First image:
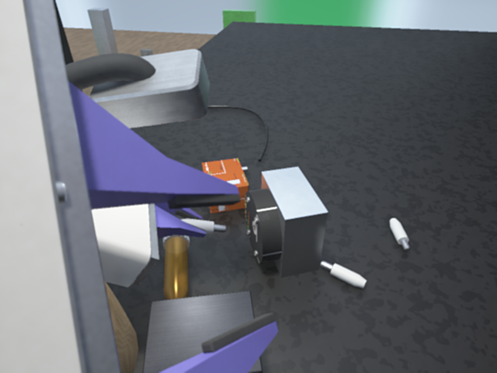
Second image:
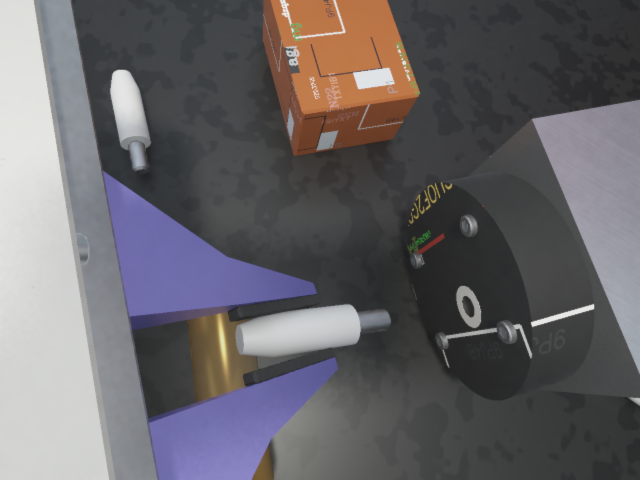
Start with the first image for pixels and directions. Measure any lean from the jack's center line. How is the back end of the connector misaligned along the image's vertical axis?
Tilted up

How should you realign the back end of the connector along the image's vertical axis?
Tilt it down

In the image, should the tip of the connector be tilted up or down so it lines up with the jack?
up

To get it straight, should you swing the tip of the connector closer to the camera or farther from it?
closer

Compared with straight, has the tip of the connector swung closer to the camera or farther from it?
farther

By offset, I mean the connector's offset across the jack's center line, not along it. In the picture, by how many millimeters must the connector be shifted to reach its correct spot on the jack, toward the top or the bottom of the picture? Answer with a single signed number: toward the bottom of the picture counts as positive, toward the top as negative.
+3 mm
